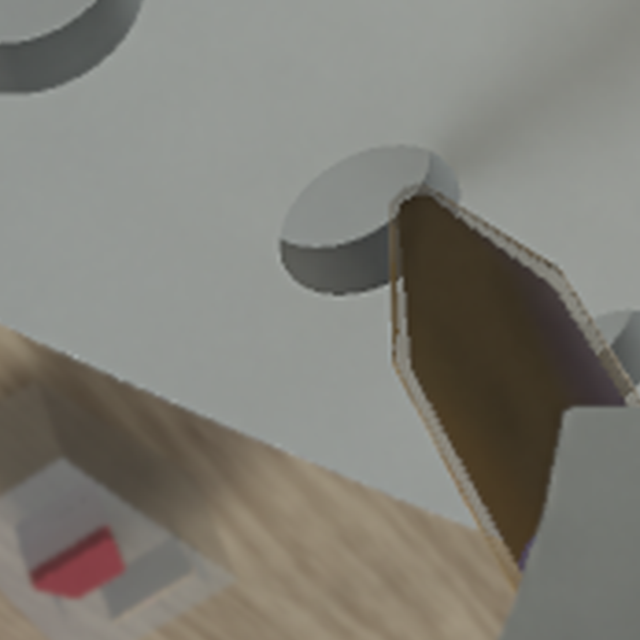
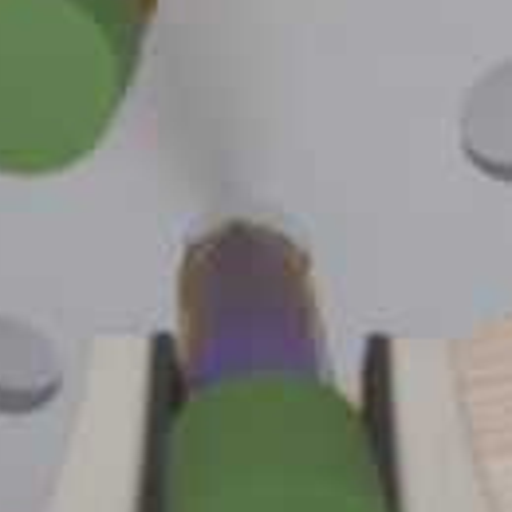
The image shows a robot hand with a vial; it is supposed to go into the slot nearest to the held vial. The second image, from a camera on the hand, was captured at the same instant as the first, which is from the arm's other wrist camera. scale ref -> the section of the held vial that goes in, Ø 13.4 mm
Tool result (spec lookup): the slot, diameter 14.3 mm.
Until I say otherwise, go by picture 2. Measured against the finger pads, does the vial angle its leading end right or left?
Left

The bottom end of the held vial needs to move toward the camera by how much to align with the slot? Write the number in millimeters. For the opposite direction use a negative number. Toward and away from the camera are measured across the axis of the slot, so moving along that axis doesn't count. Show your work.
Picture 2: leading end at (237, 230), slot at (247, 254)
Picture 1: leading end at (411, 199), slot at (371, 222)
Let g be the gap along the axis, d the offset away from picture 2's camera, and s the offset to the right in picture 2
s ≈ -1.5 mm
In picture 2 it looks -2.5 mm out along the axis: 0.46 g + 0.89 d + 0.01 s = -2.5
In picture 1 it looks 0.0 mm out along the axis: 0.74 g - 0.2 d + 0.64 s = 0.0
Solving: g = 0.5 mm, d = -3.0 mm
Answer: -3.0

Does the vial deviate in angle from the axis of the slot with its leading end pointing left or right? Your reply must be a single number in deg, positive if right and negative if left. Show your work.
Leading end at (237, 230)
30 mm back along its center line: (257, 384)
If it were straight, that would be at (215, 382)
The difference has a component of 41.7 px right
At about 11.71 px/mm, that's 41.7 / 11.71 = 3.6 mm
Its back end leans asin(3.6 / 30) = 7° that way, so its leading end points left
Answer: -7
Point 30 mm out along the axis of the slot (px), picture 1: (557, 539)
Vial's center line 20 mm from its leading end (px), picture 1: (533, 416)
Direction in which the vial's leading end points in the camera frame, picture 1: [-0.49, -0.72, 0.49]
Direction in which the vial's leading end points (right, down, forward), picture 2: [-0.10, -0.35, 0.93]
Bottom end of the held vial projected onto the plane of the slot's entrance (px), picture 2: (237, 228)
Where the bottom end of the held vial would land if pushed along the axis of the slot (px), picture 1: (408, 195)

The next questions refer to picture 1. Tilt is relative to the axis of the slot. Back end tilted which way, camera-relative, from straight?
Away from the camera.

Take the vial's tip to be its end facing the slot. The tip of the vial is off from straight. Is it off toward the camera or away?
toward

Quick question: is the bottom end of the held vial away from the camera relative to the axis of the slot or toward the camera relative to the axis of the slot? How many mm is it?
Toward, 0.5 mm
